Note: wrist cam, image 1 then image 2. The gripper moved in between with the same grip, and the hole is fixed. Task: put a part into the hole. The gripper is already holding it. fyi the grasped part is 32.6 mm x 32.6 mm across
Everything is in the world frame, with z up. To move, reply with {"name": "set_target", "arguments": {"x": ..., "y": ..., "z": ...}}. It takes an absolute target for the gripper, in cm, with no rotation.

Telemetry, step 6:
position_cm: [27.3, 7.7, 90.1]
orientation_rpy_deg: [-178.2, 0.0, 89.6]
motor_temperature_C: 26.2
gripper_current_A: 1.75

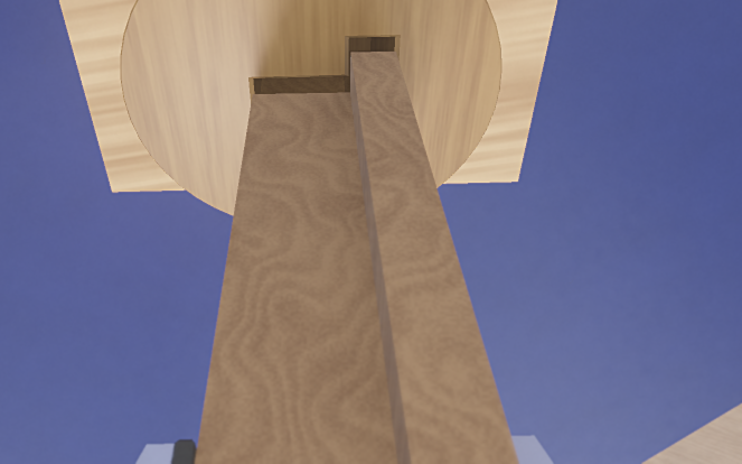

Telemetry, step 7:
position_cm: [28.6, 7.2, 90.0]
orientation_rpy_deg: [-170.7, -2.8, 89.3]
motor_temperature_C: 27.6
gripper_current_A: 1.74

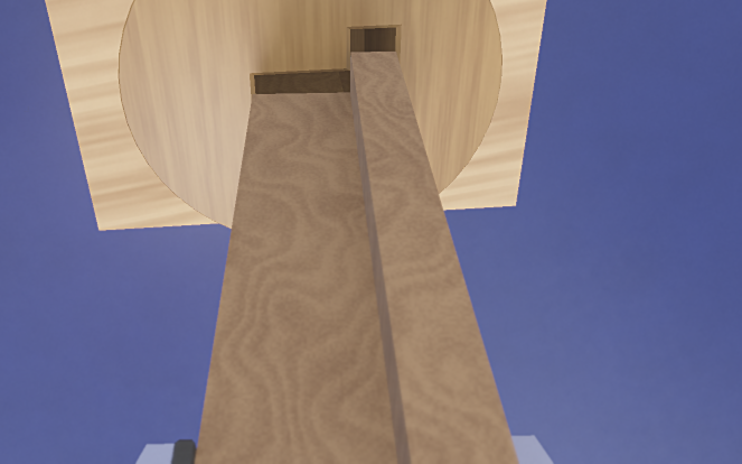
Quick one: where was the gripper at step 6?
[27.3, 7.7, 90.1]
